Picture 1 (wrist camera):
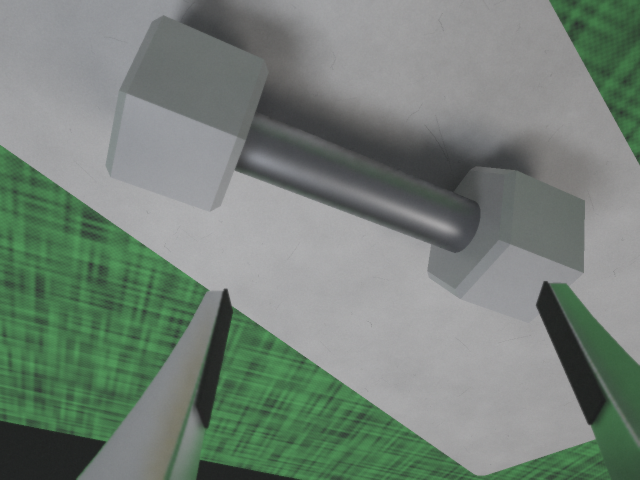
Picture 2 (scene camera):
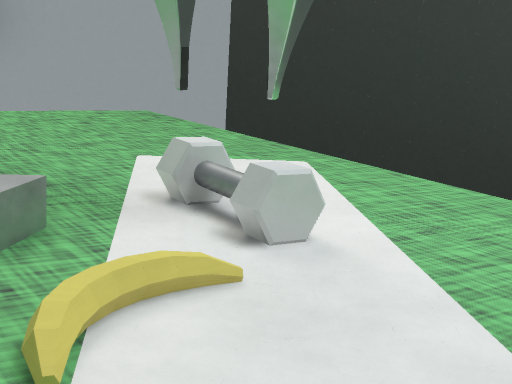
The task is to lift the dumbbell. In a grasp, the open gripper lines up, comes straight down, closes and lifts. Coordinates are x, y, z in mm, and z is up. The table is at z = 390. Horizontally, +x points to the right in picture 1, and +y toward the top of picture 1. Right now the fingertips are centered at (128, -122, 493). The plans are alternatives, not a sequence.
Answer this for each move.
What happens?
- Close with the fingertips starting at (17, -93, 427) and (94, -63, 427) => It slips out of the fingers as they lift.
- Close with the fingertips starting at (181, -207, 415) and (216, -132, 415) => It swings in the fingers, since they grip too far from its center of mass.
